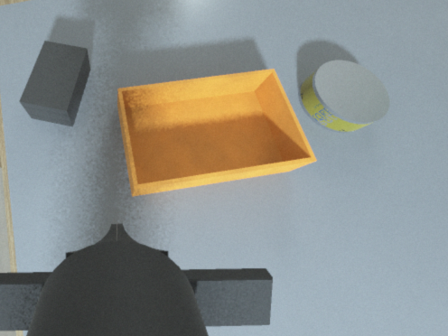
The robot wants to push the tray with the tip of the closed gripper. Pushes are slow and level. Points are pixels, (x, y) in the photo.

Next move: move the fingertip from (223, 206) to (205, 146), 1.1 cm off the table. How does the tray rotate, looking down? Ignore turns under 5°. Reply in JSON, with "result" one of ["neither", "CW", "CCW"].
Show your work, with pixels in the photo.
In the photo, it goes mostly up.
The center of mass is at (203, 132).
The push's line passes through the center of mass.
Pushing up, through the center of mass, slides it with almost no turn.
Answer: {"result": "neither"}
